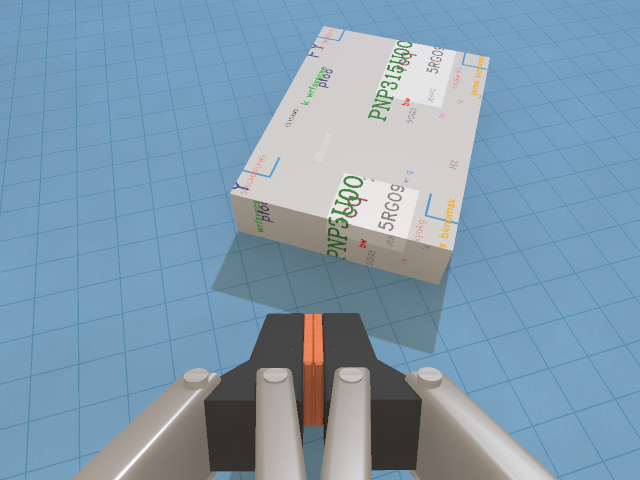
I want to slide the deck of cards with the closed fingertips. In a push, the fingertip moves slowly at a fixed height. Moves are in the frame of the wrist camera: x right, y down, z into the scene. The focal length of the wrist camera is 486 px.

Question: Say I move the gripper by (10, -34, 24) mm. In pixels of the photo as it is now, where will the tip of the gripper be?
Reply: (345, 215)

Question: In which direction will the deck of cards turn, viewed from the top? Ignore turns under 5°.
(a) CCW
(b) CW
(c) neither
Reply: c

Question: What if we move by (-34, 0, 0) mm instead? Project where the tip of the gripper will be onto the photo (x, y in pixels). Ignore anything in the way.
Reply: (180, 342)
